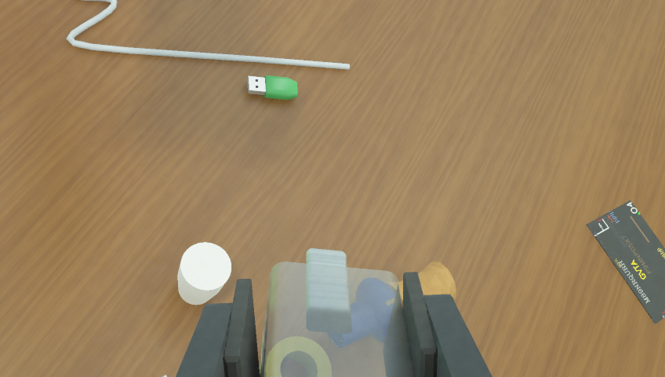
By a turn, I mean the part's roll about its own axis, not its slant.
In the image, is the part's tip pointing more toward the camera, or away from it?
away
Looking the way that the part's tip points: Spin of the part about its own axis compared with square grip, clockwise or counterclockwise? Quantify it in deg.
clockwise, 9 deg
